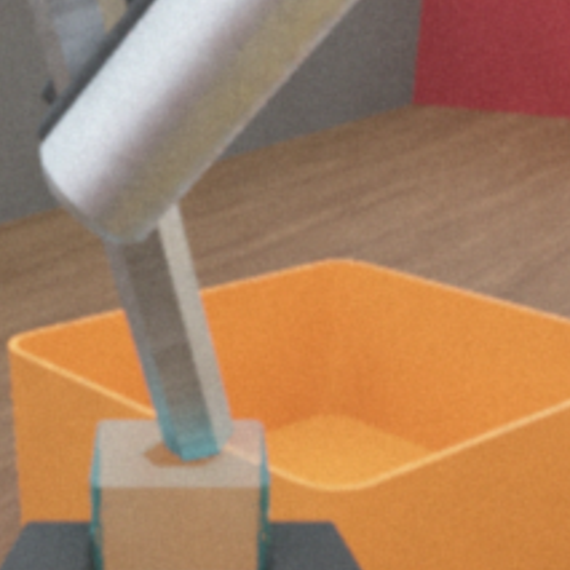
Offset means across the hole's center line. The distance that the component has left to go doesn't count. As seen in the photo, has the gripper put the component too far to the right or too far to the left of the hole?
It has put it too far to the right.
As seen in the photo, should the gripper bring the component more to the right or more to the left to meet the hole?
It should bring it more to the left.
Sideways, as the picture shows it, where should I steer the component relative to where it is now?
Further left
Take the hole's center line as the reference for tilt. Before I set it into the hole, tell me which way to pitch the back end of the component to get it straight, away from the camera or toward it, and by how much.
Away from the camera by 12°
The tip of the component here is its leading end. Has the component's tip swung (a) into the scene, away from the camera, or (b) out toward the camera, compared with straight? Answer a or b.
a
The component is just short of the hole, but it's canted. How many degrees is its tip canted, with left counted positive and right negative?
-14°
